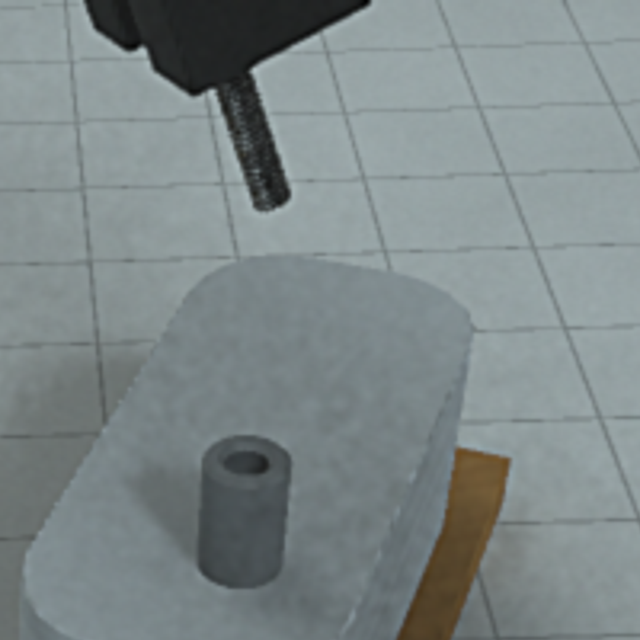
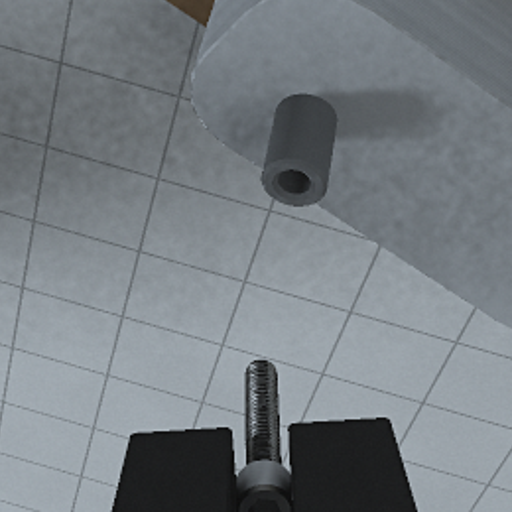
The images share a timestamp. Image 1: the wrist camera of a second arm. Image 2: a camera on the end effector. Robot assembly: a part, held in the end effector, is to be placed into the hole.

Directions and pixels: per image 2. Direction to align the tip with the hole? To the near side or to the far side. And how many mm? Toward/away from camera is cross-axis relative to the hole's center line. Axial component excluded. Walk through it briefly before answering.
Image 2: tip at [261, 372], hole at [293, 185]
Image 1: tip at [273, 202], hole at [247, 458]
Let g be the gap along the axis, d the offset away from image 2's camera, and s the offset to the right in image 2
s ≈ 0.1 mm
In image 2 it looks 17.1 mm out along the axis: 0.73 g + 0.68 d = 17.1
In image 1 it looks 0.4 mm across the axis (right is positive): 0.96 d - 0.26 s = 0.4
Solving: g = 23.0 mm, d = 0.4 mm
Answer: near side, 0.4 mm

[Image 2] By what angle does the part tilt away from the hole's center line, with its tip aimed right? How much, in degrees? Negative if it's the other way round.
-8

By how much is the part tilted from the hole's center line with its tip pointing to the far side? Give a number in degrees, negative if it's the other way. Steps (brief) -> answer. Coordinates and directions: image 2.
If it were straight, the part would be seen about 56° from end-on
It's seen about 37° from end-on
Its rear end leans 56 - 37 = 19° to the near side, so its tip points to the far side
Answer: 19

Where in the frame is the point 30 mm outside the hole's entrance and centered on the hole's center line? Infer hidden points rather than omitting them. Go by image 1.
[274, 114]

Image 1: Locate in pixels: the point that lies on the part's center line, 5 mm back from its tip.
[253, 141]

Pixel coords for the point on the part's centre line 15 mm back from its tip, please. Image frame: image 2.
[264, 493]

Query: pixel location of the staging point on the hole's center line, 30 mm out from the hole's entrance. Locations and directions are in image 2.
[247, 439]

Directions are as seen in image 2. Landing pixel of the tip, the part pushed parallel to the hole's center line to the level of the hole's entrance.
[294, 188]

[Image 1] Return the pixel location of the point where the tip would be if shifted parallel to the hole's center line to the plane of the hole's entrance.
[252, 456]

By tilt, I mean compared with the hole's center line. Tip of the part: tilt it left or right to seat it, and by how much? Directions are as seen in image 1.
Left by 21°

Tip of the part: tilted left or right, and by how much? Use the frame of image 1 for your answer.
Right by 21°
